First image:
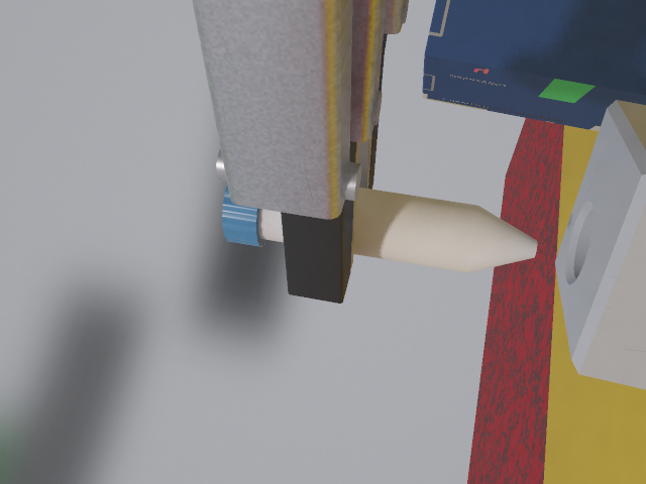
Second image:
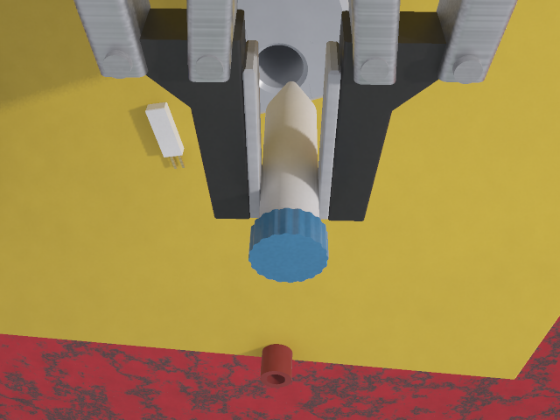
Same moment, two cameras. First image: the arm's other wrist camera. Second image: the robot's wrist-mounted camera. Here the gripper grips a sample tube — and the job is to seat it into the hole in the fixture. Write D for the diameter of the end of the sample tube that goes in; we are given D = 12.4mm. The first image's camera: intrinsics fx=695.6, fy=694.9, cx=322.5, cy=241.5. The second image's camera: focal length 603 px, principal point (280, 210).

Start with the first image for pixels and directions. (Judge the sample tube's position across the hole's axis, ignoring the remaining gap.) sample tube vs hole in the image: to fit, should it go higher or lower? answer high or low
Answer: high
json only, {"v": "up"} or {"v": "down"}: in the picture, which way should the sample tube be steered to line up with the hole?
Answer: {"v": "up"}
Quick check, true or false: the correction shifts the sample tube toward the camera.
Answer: False
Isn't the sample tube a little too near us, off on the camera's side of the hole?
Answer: Yes
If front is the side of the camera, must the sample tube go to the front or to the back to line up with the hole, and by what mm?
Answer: To the back, 2 mm.
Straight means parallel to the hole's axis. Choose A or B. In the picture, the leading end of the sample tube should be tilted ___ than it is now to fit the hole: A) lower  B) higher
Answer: A
